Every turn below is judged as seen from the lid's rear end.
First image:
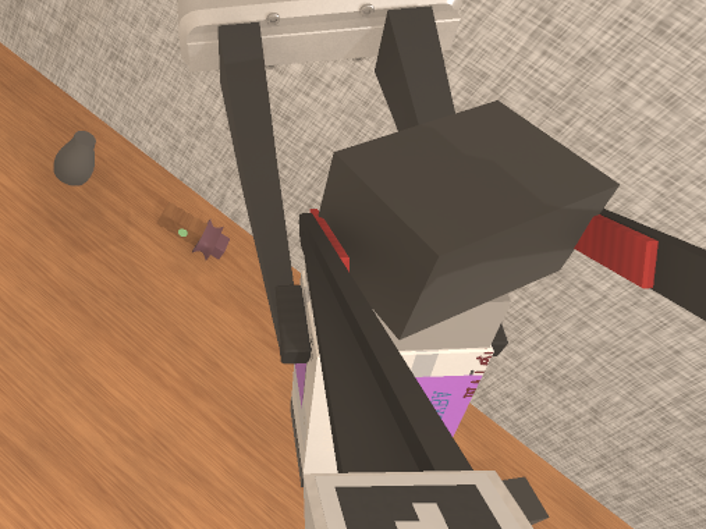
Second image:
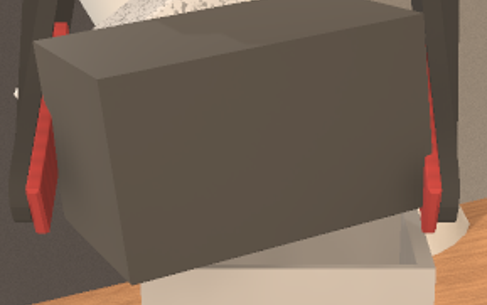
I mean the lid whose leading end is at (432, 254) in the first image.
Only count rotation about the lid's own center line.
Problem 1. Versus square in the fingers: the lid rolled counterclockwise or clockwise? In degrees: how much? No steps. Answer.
counterclockwise, 25 degrees
